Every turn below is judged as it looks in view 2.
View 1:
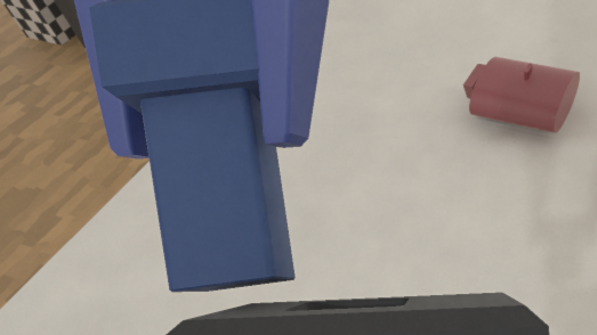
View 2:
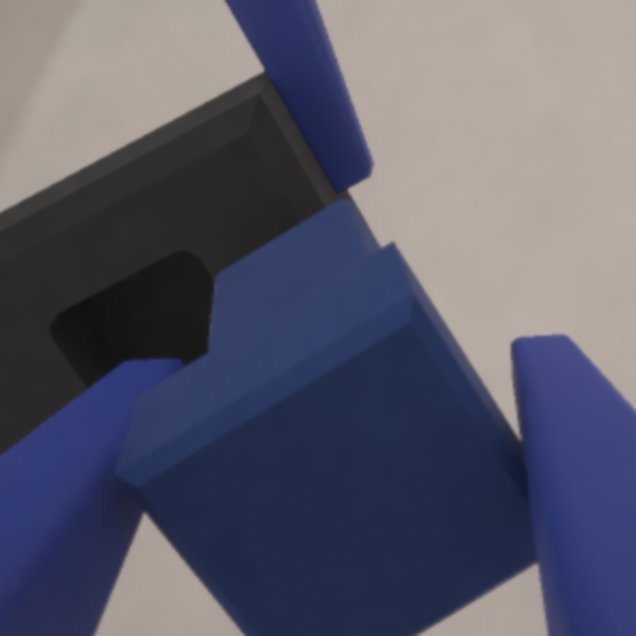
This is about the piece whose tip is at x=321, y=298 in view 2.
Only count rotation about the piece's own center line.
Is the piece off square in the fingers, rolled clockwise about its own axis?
no
